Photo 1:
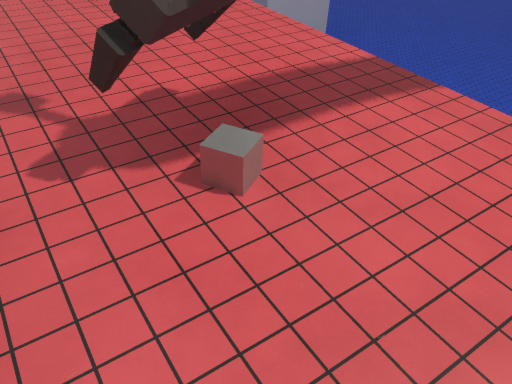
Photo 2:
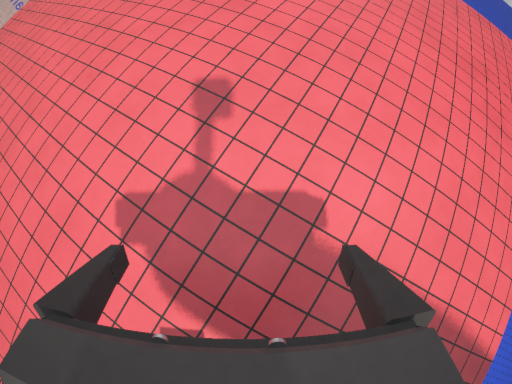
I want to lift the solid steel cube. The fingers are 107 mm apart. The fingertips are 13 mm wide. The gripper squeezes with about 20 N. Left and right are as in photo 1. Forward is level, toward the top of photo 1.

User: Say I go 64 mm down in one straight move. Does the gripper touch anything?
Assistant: Yes
